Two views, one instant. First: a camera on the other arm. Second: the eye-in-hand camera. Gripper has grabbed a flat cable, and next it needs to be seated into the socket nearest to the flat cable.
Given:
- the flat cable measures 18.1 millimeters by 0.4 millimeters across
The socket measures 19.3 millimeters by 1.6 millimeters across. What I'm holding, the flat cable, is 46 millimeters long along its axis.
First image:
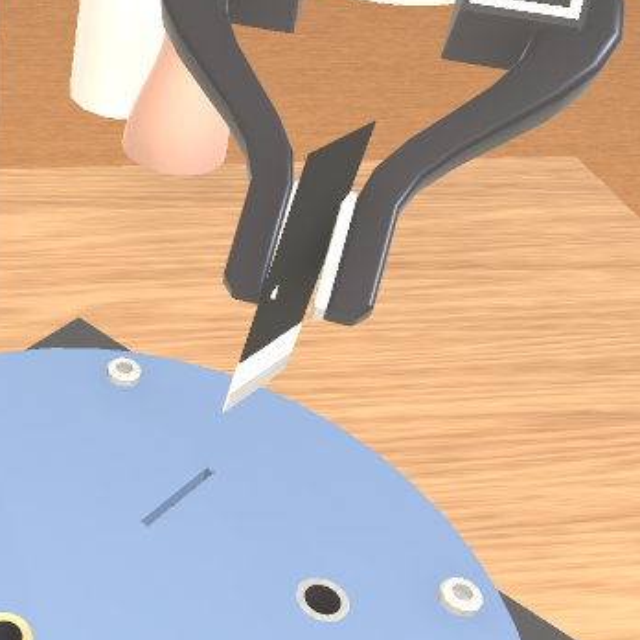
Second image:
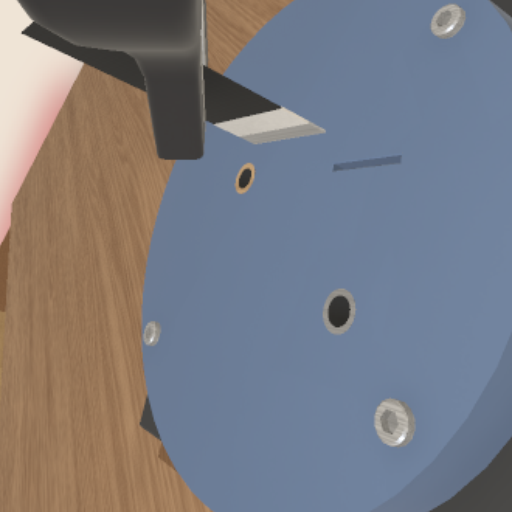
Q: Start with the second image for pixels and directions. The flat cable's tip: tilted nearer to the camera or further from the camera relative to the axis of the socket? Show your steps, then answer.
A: If it were straight, the flat cable would be seen about 56° from end-on
It's seen about 53° from end-on
Its tail end leans 56 - 53 = 3° nearer to the camera, so its tip points further from the camera
So: Further

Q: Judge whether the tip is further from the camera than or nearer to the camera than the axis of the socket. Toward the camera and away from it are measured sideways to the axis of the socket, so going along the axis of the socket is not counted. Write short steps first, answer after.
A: The second image: tip at (287, 137), socket at (364, 162)
The first image: tip at (254, 389), socket at (177, 495)
Let g be the gap along the axis, d the offset away from the second image's camera, and s the offset downward in the second image
s ≈ 1.8 mm
In the second image it looks 13.6 mm out along the axis: 0.75 g + 0.66 d - 0.01 s = 13.6
In the first image it looks 20.3 mm out along the axis: 0.68 g - 0.46 d - 0.57 s = 20.3
Solving: g = 25.6 mm, d = -8.5 mm
So: Nearer

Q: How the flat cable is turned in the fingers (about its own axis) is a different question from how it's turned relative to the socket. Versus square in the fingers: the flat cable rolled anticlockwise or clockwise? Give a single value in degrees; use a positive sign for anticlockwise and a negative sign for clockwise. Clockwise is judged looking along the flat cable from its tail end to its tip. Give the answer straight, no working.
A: -24
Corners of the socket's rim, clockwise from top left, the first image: (140, 519), (206, 466), (213, 471), (147, 525)
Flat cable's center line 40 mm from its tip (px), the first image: (330, 173)
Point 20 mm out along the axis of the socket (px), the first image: (198, 417)
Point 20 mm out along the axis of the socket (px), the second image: (292, 128)
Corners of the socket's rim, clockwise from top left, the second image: (333, 163), (400, 154), (399, 162), (331, 170)
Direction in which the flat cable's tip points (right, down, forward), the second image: [0.77, 0.35, 0.54]
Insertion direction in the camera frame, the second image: [0.81, 0.35, 0.48]
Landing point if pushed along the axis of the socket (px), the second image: (386, 183)
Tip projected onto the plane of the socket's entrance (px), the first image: (223, 491)

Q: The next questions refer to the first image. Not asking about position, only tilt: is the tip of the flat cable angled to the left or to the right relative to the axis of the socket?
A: Left

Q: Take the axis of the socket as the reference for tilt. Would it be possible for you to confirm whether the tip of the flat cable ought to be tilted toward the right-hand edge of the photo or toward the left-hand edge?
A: It ought to be tilted toward the right-hand edge.
